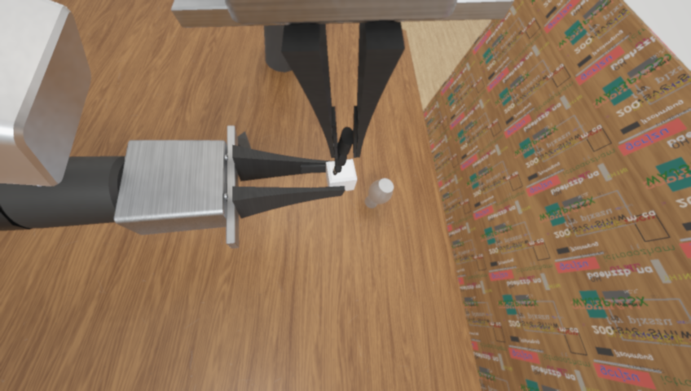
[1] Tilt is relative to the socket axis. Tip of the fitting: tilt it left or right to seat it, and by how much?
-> Right by 6°
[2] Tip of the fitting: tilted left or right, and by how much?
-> Left by 6°
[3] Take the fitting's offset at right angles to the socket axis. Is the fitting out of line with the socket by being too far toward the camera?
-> Yes
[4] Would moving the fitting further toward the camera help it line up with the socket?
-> No
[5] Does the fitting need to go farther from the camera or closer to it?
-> Farther from the camera, by 7.1 mm.
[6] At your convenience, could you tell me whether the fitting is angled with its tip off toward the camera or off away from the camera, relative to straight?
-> Toward
